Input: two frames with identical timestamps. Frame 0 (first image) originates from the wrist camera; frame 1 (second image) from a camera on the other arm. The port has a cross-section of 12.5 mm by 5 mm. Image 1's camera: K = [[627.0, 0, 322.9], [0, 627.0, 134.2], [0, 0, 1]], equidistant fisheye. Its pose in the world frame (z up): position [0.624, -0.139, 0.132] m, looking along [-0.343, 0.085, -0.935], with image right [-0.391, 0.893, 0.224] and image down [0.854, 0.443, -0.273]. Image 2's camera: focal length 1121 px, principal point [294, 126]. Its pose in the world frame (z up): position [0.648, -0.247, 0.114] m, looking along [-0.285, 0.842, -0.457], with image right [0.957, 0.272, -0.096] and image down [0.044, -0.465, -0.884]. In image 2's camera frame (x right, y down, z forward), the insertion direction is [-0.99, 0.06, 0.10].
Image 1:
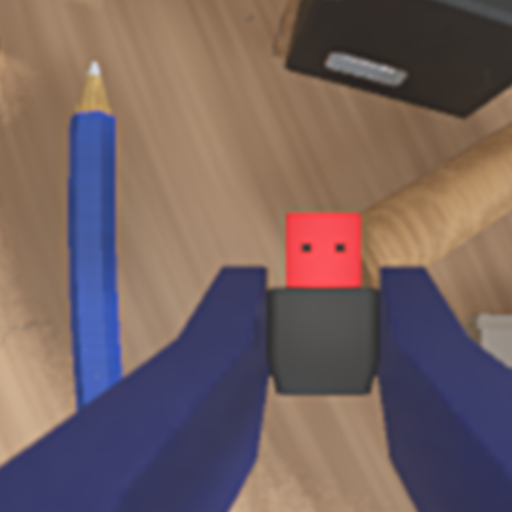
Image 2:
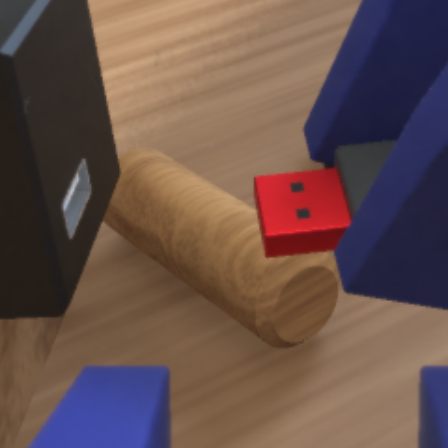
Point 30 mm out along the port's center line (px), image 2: [290, 186]
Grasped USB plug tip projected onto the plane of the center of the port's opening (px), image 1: [350, 73]

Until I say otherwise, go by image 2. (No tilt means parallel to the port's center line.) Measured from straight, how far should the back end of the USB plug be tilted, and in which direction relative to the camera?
12°, toward the camera
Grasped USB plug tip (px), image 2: [259, 216]
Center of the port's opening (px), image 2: [77, 197]
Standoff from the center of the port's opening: 25.4 mm
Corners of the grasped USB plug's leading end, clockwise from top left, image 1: [285, 212], [360, 212], [359, 214], [287, 214]
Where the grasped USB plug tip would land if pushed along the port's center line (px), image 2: [78, 225]
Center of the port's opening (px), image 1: [365, 69]

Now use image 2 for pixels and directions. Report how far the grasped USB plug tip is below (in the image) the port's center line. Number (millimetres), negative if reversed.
3.9
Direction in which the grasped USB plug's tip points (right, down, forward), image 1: [0.00, -0.97, 0.22]
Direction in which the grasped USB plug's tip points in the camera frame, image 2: [-0.99, 0.10, -0.12]

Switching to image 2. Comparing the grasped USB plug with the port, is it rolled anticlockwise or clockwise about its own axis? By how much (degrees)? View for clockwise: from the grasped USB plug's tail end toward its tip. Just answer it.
13° anticlockwise
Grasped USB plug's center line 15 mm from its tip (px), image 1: [323, 305]
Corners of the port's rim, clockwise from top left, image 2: [83, 160], [90, 190], [69, 237], [62, 206]
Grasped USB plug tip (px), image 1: [323, 213]
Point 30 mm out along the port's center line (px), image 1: [334, 241]
